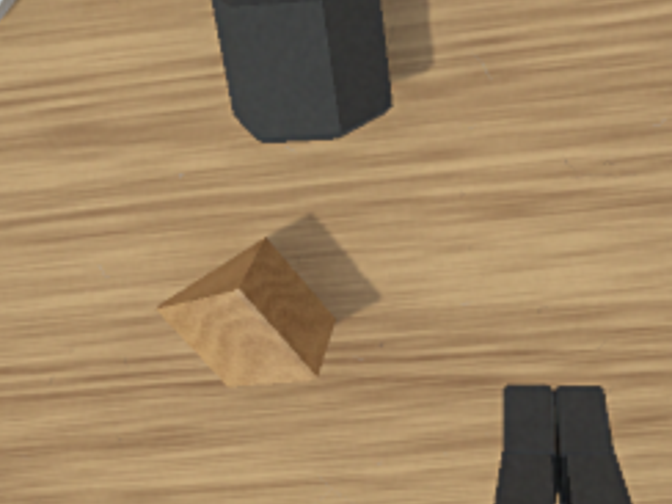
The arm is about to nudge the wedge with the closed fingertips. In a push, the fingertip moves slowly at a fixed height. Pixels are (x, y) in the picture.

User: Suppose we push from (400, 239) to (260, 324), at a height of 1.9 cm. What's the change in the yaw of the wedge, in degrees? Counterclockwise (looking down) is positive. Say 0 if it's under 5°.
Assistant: 0
